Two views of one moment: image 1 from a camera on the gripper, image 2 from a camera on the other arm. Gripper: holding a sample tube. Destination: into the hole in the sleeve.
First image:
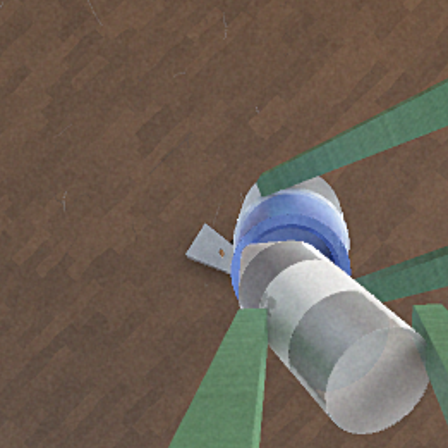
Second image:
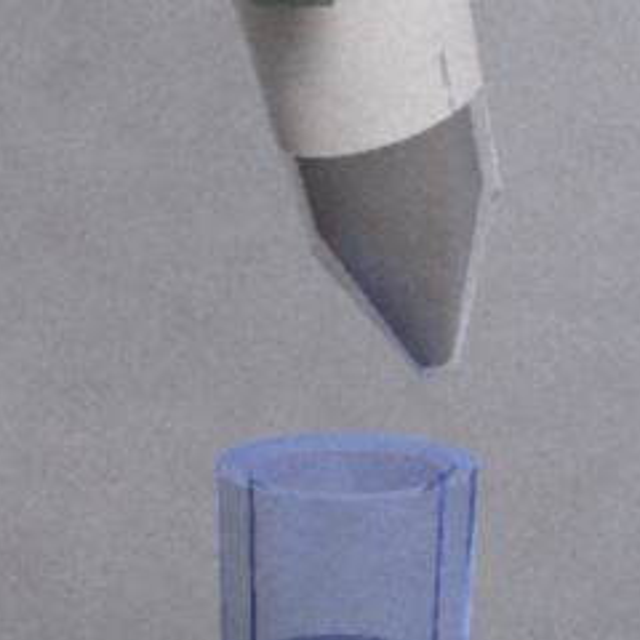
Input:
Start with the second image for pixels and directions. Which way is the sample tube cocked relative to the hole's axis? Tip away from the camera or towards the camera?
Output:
Away

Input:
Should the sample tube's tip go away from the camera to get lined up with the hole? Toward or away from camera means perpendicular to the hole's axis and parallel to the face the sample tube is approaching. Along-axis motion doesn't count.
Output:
No

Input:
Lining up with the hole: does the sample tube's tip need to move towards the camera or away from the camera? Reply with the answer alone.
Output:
Towards

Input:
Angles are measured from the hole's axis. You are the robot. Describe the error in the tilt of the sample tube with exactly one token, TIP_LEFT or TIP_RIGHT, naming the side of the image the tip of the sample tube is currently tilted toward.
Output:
TIP_RIGHT

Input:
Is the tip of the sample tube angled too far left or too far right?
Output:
Too far right
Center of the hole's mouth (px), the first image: [290, 273]
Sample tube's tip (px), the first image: [251, 254]
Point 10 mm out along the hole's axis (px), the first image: [290, 286]
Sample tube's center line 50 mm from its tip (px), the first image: [363, 365]
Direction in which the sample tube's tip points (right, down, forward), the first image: [-0.41, -0.43, 0.80]
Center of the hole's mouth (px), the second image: [346, 463]
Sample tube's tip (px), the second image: [435, 363]
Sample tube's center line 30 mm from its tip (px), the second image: [368, 79]
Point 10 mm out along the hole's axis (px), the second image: [348, 367]
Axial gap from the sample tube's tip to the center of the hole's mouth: 9.5 mm
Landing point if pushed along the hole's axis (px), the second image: [431, 450]
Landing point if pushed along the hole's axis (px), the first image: [253, 243]

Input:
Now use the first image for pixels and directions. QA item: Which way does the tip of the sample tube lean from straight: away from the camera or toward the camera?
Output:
The tip leans 6.2° toward the camera.

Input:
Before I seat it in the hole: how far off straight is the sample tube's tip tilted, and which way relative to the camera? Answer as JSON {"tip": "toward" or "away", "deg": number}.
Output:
{"tip": "toward", "deg": 6.2}
